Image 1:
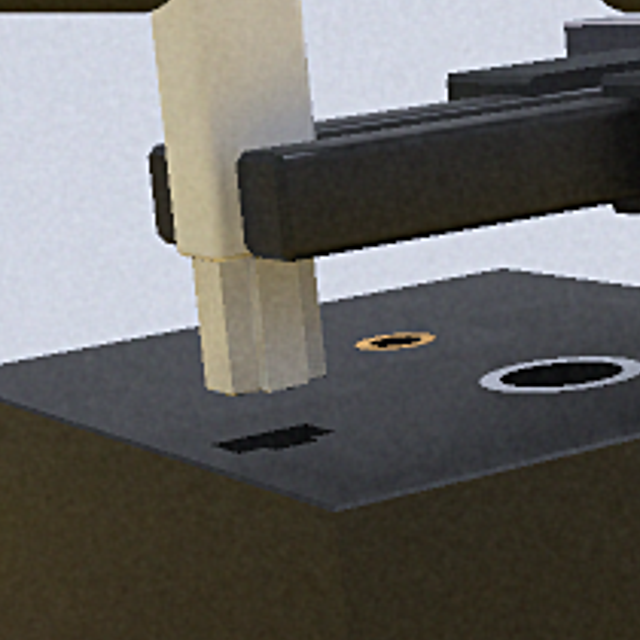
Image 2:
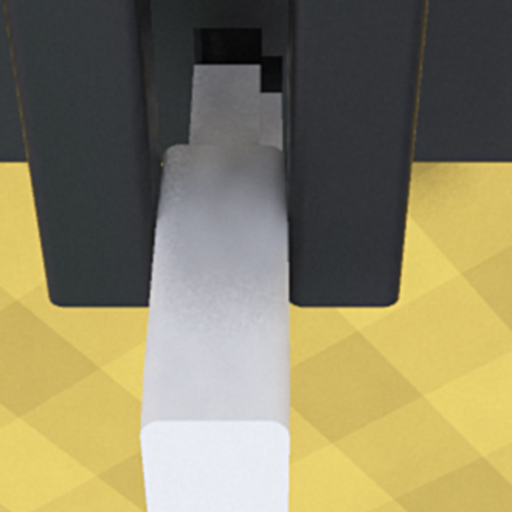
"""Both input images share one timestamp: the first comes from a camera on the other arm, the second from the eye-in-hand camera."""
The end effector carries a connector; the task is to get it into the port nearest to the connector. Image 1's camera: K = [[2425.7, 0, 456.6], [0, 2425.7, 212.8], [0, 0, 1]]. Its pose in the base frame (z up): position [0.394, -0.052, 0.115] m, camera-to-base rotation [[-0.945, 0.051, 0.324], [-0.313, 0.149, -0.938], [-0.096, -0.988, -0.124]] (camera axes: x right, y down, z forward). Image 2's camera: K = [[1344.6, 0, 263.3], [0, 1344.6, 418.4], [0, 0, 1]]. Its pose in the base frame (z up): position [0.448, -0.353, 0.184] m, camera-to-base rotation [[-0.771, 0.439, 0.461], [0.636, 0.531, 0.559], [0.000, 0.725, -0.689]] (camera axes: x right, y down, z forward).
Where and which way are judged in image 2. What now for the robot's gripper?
It's lined up and straight, so slide it straight in.

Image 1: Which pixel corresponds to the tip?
[266, 383]

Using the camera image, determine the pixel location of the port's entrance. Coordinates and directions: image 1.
[272, 438]

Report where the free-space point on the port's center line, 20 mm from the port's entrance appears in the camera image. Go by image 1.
[253, 260]

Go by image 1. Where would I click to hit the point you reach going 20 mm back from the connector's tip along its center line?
[247, 204]

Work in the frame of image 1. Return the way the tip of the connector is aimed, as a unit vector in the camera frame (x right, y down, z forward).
[0.10, 0.99, 0.12]

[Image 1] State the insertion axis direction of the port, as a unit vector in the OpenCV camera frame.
[0.10, 0.99, 0.12]

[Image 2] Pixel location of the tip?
[228, 112]

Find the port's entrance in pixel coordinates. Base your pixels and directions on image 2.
[228, 79]

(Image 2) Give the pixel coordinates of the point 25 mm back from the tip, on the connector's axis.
[223, 269]

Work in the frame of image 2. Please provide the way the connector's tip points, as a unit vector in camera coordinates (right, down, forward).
[0.00, -0.73, 0.69]

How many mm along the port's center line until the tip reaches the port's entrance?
6 mm

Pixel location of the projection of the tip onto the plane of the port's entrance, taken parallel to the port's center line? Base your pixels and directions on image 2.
[229, 79]

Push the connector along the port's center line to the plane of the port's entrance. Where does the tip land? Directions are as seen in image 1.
[272, 438]
